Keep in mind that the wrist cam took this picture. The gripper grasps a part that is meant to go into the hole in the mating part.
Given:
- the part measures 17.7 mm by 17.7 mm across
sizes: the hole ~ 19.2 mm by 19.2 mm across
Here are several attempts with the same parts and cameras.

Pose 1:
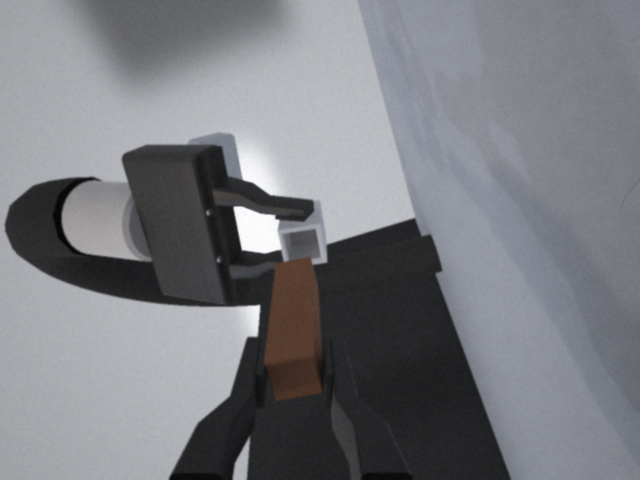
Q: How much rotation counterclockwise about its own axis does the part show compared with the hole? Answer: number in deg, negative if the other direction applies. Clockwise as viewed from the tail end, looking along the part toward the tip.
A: 2
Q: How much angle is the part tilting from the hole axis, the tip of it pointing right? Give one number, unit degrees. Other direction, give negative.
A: -2
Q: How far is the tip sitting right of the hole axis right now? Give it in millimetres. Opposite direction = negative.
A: -1.6
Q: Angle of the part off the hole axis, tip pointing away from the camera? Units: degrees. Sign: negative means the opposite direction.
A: 0
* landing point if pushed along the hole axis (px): (299, 243)

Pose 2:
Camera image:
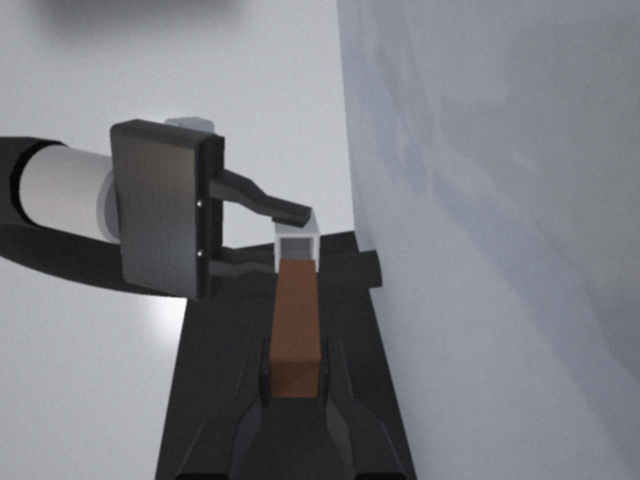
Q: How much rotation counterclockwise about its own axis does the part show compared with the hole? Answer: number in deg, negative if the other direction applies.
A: 0
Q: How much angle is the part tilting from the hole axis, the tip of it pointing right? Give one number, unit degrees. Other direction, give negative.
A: 4
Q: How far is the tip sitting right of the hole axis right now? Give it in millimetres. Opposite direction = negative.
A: -1.5
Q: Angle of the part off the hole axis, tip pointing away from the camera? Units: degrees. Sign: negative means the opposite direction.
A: 1
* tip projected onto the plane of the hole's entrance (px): (293, 246)

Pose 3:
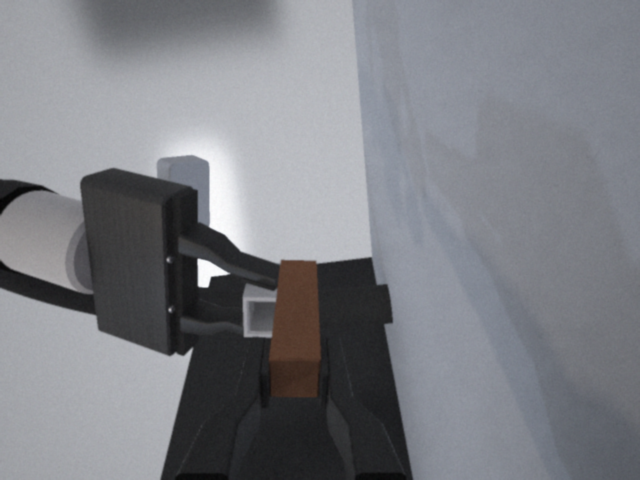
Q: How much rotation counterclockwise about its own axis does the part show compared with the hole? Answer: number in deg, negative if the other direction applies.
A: 0
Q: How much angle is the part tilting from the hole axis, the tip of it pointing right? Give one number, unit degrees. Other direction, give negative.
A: 0
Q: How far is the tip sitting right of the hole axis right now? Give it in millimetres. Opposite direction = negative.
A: 14.3
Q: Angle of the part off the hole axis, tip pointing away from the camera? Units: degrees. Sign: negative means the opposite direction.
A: -1
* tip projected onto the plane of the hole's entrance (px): (298, 272)

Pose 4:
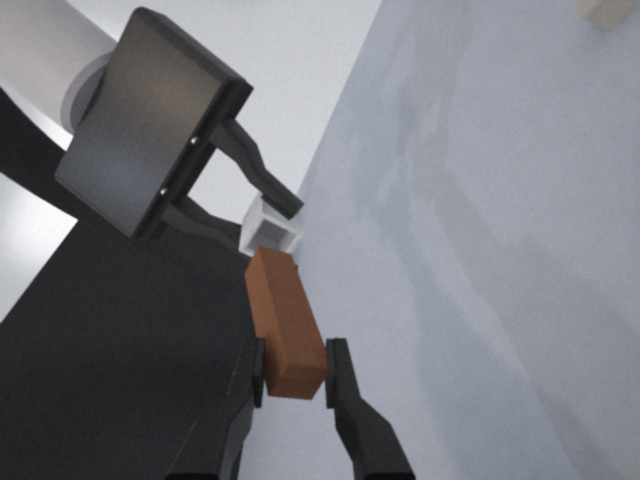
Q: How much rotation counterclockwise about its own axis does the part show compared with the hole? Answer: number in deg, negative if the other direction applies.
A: 7
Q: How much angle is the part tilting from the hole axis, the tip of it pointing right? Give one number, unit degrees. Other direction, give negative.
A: -9
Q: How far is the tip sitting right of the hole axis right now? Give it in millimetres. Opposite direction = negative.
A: -2.2
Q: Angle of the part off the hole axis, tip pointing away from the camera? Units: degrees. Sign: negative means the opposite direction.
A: -5
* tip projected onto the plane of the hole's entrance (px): (267, 248)

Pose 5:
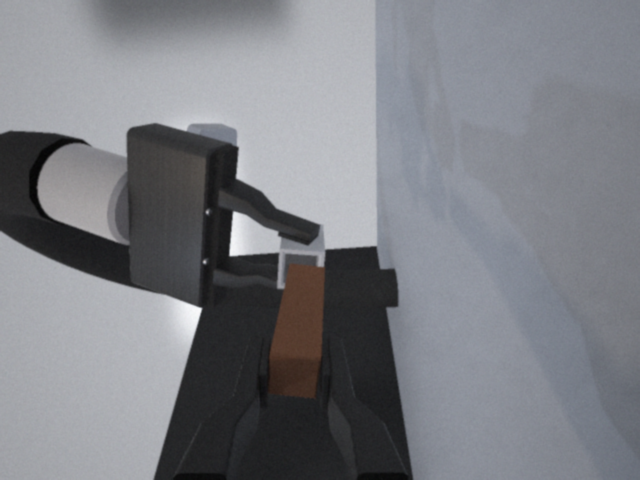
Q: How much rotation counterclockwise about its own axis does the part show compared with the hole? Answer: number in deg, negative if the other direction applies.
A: 0
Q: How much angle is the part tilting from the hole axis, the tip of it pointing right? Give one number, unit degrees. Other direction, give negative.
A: 3
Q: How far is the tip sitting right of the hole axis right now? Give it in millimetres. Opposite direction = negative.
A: 2.8
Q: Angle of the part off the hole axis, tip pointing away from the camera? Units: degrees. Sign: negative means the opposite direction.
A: 3
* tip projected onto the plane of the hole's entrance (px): (306, 260)

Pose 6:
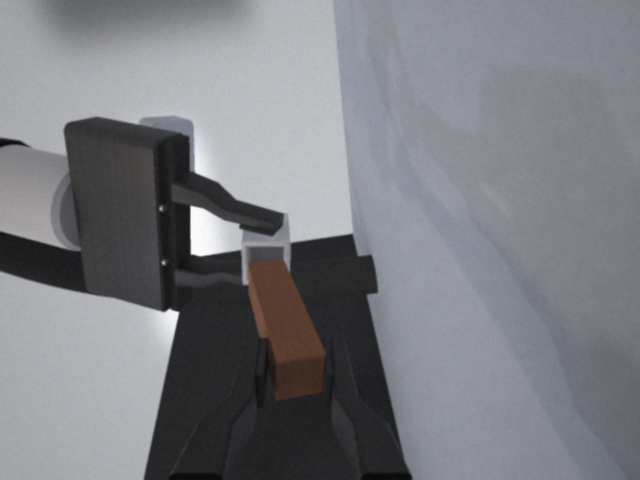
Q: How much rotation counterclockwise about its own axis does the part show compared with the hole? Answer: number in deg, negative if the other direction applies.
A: 0
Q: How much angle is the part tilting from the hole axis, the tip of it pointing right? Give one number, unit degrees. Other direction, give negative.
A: -10
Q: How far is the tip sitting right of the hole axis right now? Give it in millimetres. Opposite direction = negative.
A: 0.0
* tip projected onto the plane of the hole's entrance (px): (266, 263)
